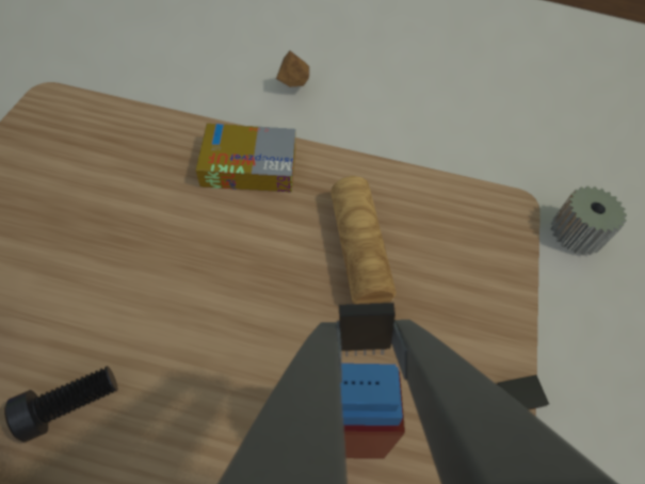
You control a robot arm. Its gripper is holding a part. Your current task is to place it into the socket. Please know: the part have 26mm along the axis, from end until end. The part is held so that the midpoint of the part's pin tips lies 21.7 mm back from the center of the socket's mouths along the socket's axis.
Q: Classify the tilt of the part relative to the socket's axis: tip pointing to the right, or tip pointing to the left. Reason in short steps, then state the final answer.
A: Tip at (364, 354)
20 mm back along its center line: (366, 320)
If it were straight, that would be at (373, 320)
The difference has a component of 7.1 px to the left
At about 3.98 px/mm, that's 7.1 / 3.98 = 1.8 mm
Its tail end leans asin(1.8 / 20) = 5° that way, so its tip points to the right
Final answer: Right
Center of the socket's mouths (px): (361, 382)
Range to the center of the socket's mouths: 16.4 cm
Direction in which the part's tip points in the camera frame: [0.02, 0.61, 0.79]
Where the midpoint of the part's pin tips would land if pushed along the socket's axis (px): (357, 383)
